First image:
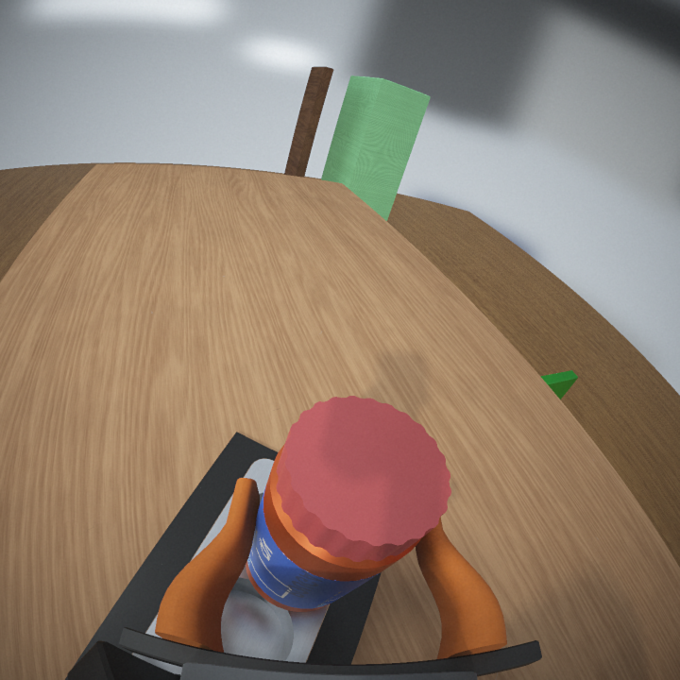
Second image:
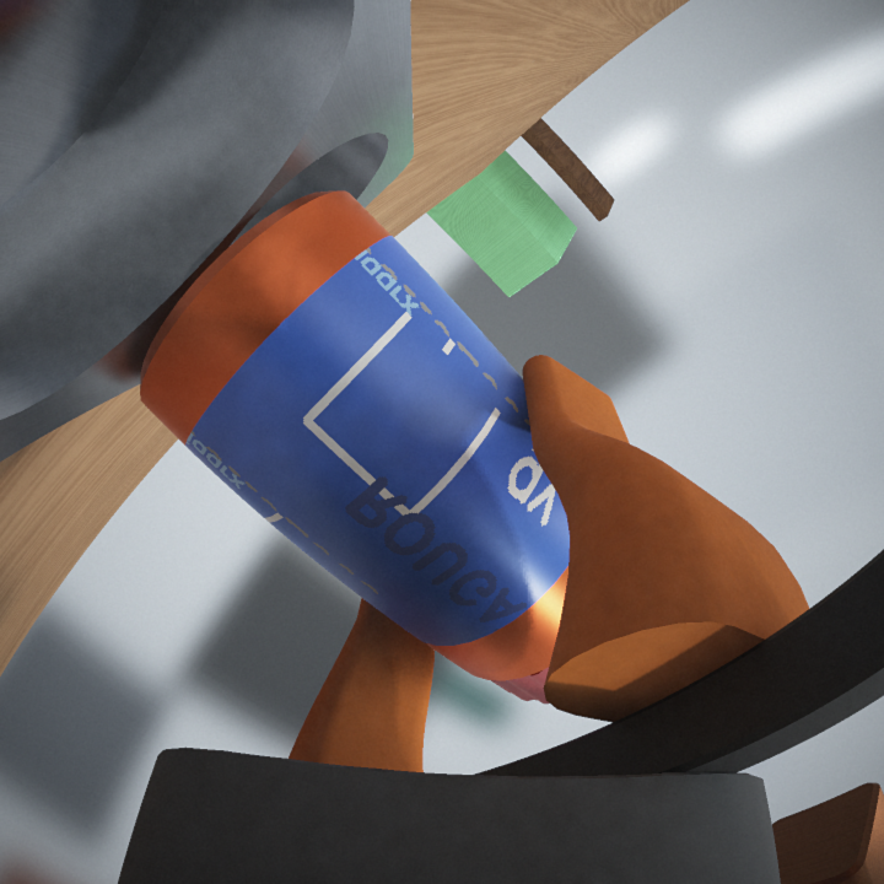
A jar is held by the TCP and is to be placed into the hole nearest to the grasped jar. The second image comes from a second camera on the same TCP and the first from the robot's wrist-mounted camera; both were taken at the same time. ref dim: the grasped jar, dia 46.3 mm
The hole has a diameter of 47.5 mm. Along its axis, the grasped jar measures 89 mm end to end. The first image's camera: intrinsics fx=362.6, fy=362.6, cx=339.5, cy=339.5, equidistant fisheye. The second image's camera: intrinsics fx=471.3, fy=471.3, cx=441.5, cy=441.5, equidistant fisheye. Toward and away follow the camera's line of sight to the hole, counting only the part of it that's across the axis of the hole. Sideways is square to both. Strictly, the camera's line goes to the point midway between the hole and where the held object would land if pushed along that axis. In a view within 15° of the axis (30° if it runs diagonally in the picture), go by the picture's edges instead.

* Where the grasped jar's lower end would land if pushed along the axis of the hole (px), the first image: (296, 564)
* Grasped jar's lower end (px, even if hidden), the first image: (297, 563)
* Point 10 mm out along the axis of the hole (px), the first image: (286, 527)

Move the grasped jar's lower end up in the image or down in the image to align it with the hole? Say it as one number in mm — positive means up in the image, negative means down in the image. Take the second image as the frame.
13.1

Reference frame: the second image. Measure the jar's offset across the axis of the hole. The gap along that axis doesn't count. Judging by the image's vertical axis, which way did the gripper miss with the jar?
Down
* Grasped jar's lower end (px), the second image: (238, 290)
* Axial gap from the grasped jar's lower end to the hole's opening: 1.8 mm
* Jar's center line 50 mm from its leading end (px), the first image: (329, 523)
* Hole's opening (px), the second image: (293, 234)

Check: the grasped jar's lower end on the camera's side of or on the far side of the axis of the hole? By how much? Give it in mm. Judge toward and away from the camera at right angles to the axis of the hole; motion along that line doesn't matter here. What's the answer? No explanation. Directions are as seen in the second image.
Camera's side, 8.5 mm

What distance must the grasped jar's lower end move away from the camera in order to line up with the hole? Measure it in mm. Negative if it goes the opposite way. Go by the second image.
8.5

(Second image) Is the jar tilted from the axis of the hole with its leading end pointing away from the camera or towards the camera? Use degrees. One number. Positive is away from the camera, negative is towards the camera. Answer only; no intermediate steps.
-1

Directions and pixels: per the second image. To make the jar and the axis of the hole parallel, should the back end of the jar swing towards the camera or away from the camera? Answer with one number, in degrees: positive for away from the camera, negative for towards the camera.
-1
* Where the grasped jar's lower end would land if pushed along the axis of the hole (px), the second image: (230, 283)
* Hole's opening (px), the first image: (283, 534)
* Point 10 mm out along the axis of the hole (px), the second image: (332, 271)
